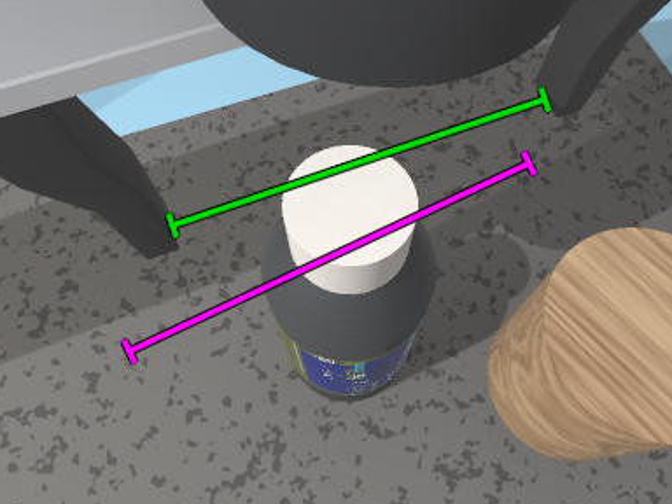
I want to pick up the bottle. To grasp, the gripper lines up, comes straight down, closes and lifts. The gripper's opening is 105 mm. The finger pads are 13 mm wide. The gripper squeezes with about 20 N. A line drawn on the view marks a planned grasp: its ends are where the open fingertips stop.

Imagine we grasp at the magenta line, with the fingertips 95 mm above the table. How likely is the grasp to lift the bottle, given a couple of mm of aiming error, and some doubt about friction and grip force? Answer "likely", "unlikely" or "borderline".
likely
